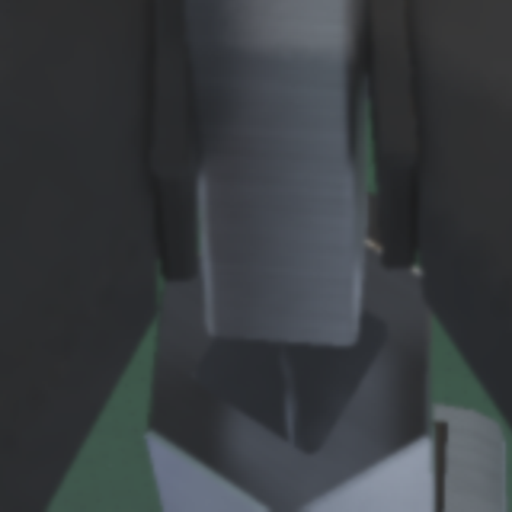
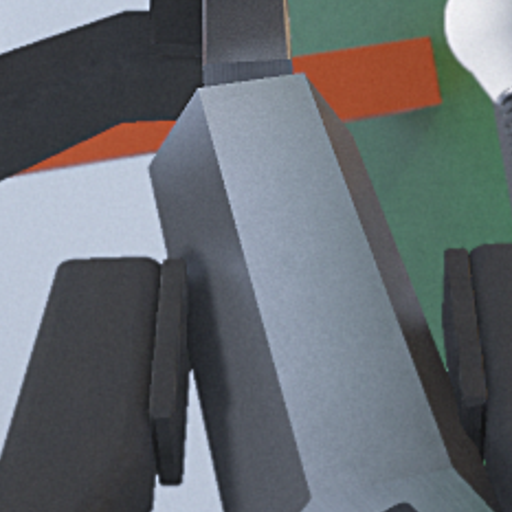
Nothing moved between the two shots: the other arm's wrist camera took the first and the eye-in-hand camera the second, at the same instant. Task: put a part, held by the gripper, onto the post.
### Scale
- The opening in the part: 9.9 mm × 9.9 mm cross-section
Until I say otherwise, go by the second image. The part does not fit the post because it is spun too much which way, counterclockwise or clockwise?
counterclockwise
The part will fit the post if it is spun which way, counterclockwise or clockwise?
clockwise
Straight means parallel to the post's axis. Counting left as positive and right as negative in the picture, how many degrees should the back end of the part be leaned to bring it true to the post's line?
11°
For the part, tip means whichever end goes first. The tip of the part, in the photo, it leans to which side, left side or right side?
left
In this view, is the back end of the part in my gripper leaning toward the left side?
No
